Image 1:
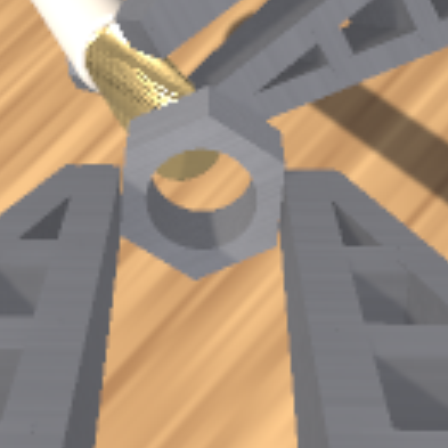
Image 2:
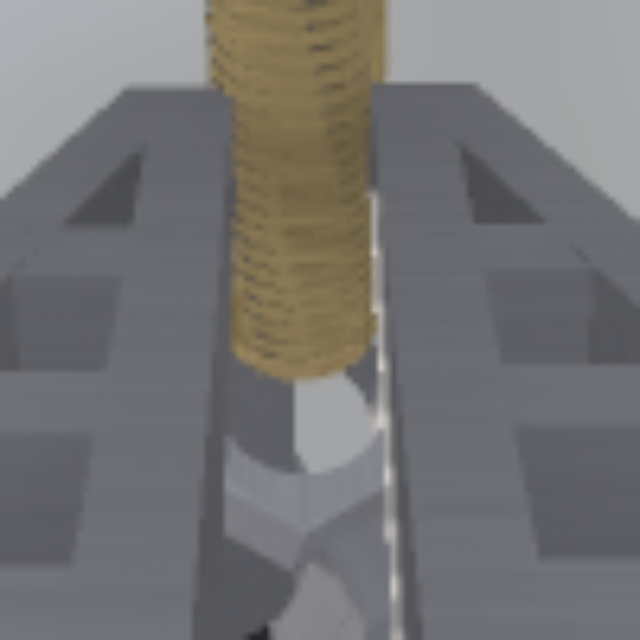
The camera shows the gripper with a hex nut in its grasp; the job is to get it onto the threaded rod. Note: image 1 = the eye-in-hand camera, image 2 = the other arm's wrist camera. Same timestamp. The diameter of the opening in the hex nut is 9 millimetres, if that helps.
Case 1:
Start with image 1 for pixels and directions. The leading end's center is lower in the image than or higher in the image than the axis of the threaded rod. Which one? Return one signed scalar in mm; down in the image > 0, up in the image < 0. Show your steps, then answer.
Leading end at [202, 163], threaded rod at [185, 141]
Gap along the axis ≈ 5.4 mm
Pushed straight on, it lands at [185, 141]
Its miss has a component of 0.1 px down in the image
Scale that way ≈ 10.41 px/mm
Offset = 0.1 / 10.41 = 0.0 mm
Answer: 0.0
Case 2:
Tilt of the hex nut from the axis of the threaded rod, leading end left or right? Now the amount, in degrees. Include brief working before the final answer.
Leading end at [202, 163]
10 mm back along its center line: [201, 218]
If it were straight, that would be at [238, 210]
The difference has a component of 36.0 px left
At about 12.3 px/mm, that's 36.0 / 12.3 = 2.9 mm
Its rear end leans asin(2.9 / 10) = 17° that way, so its leading end points right
Answer: 17 degrees right
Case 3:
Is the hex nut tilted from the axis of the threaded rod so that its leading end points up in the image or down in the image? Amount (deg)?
3 degrees up
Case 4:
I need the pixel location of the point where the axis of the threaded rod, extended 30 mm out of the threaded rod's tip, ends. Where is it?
[306, 298]
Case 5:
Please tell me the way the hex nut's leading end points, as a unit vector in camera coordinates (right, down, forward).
[0.01, -0.32, 0.95]
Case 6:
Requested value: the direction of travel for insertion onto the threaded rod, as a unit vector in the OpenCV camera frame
[-0.28, -0.26, 0.92]
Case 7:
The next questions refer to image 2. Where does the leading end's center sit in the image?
[301, 387]
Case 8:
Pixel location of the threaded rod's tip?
[300, 319]
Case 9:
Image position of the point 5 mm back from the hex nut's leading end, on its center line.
[292, 421]
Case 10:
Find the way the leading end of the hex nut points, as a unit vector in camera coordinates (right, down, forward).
[0.10, -0.55, -0.83]
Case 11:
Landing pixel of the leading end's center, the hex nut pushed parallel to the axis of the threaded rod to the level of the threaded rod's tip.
[300, 319]
